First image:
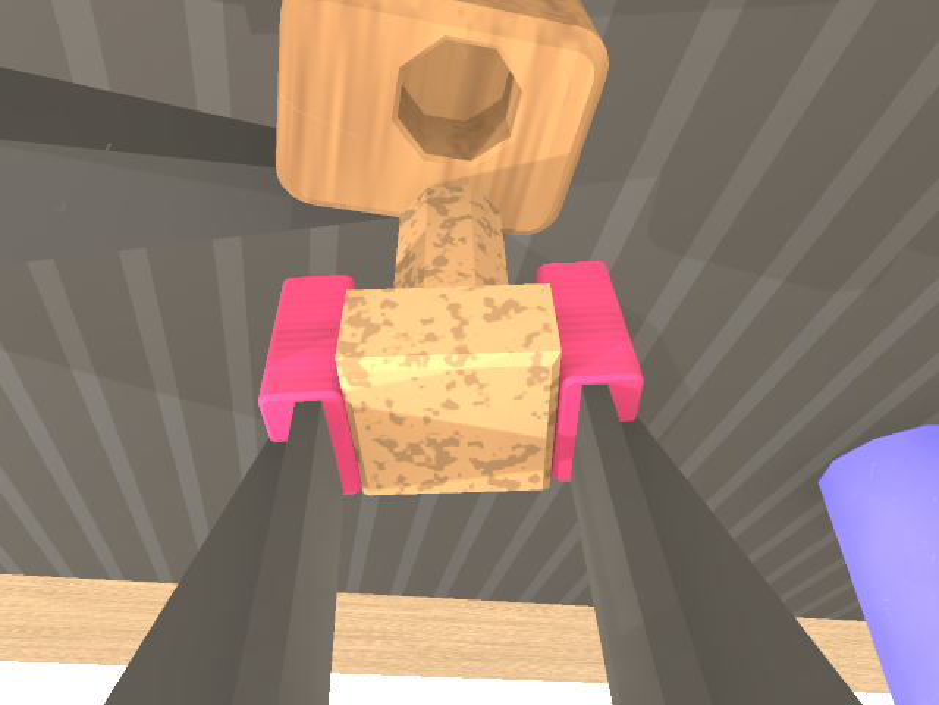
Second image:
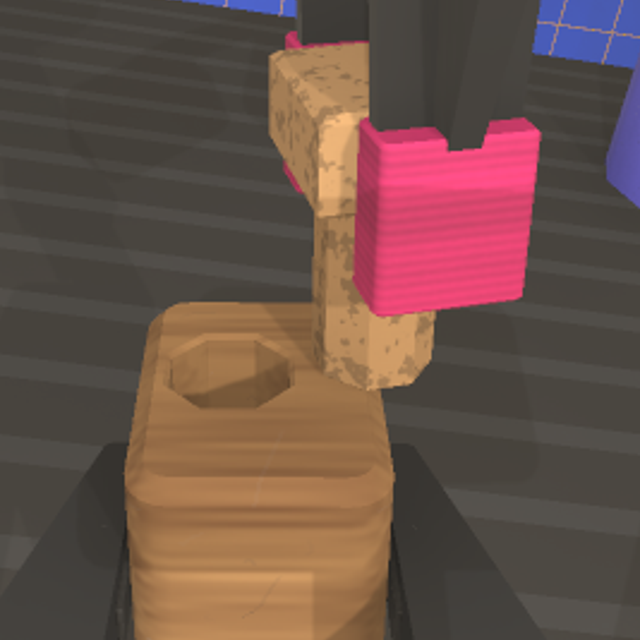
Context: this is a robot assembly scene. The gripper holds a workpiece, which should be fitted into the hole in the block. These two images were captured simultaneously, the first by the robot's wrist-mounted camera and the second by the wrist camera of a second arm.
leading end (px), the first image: (451, 229)
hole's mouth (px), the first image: (459, 106)
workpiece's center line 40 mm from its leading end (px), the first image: (452, 429)
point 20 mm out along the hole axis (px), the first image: (468, 182)
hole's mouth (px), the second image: (229, 368)
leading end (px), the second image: (370, 355)
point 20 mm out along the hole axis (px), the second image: (227, 236)
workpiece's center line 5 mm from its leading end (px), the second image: (372, 324)
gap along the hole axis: 0.4 mm
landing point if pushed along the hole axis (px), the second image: (370, 357)
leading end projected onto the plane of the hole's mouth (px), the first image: (451, 227)

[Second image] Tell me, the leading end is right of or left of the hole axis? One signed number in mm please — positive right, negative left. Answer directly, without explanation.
+18.9

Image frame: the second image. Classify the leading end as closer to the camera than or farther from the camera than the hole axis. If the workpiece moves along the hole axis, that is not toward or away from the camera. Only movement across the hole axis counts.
farther

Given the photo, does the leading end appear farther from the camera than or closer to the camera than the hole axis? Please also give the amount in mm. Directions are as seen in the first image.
farther, 19.0 mm

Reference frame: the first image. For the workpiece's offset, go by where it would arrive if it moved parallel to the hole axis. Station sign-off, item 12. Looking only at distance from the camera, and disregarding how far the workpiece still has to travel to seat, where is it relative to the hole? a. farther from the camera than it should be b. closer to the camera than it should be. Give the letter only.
a
